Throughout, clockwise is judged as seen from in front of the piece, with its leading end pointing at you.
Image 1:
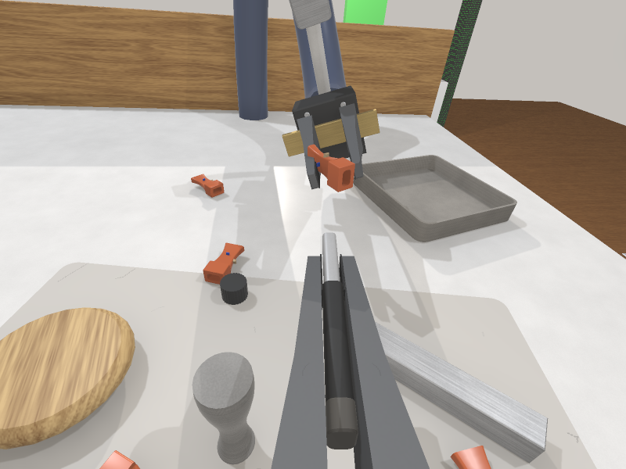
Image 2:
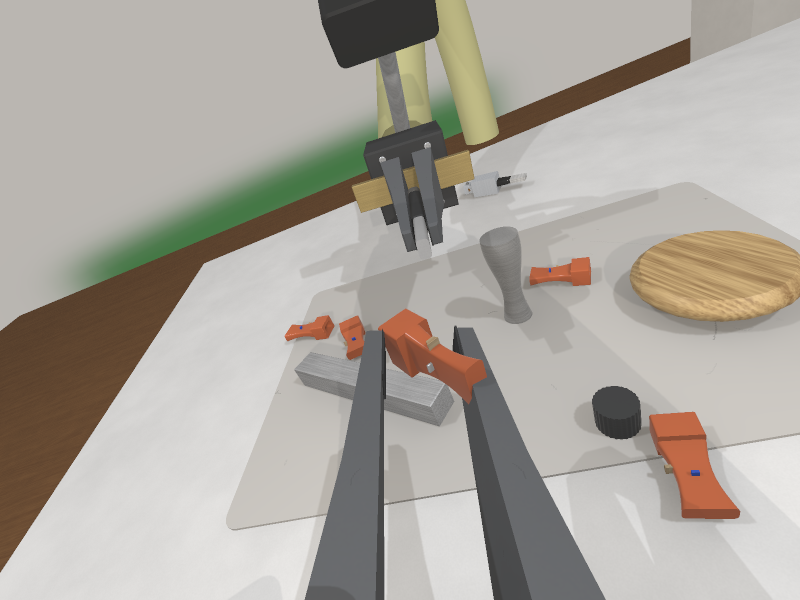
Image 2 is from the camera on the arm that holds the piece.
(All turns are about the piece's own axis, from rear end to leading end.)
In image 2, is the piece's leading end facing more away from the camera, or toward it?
away

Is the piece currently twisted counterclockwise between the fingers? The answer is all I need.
no

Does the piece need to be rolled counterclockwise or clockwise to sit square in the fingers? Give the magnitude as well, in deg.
counterclockwise, 20 degrees
